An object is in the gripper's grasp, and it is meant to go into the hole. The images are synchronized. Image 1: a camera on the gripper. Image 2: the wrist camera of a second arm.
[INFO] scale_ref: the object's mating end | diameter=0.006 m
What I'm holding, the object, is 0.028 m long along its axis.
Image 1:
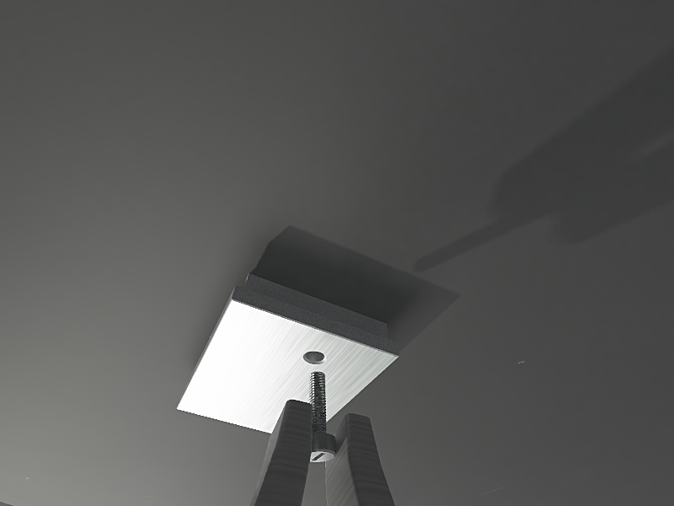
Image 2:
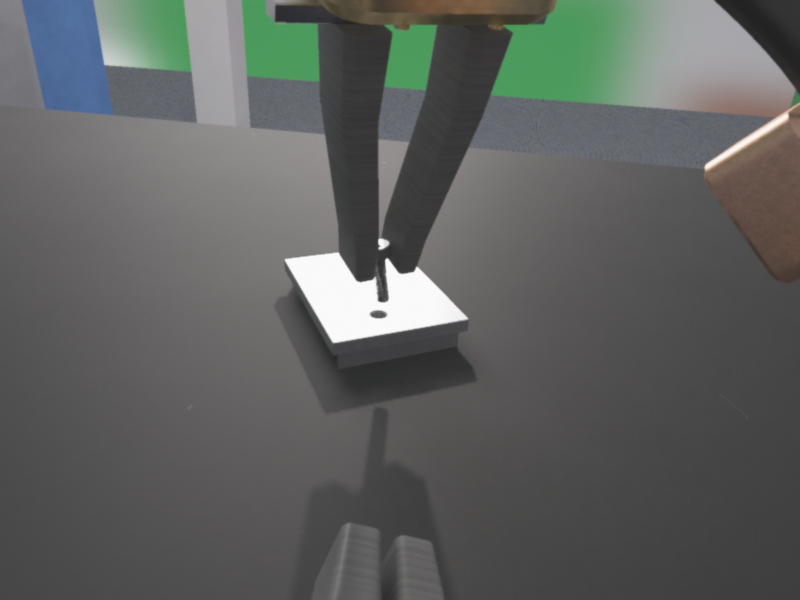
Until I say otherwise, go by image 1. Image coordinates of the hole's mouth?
[314, 357]
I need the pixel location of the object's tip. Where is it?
[317, 374]
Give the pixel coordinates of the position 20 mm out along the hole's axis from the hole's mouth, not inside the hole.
[309, 407]
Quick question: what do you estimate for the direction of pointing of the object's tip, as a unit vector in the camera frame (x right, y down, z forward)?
[-0.04, -0.73, 0.68]
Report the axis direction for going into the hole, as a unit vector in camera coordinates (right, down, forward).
[0.05, -0.68, 0.73]
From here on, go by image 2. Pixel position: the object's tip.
[383, 300]
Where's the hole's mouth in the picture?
[378, 314]
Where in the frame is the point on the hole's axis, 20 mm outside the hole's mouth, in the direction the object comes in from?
[379, 275]
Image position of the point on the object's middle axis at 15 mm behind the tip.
[380, 270]
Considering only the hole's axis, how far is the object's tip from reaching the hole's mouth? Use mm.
9.8 mm
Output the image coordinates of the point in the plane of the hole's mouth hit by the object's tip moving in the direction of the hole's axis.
[382, 319]
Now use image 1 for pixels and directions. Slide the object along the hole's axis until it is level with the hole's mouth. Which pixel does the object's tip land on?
[319, 351]
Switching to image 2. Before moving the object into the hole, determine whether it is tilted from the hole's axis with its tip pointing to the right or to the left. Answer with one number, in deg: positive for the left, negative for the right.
-7.1
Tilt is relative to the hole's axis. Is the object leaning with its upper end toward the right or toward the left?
Its upper end is leaning toward the left.
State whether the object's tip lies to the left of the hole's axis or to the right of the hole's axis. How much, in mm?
2.0 mm right
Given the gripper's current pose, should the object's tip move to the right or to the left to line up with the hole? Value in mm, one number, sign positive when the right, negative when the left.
-2.0
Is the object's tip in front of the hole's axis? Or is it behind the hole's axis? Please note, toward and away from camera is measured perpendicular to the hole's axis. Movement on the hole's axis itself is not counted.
In front
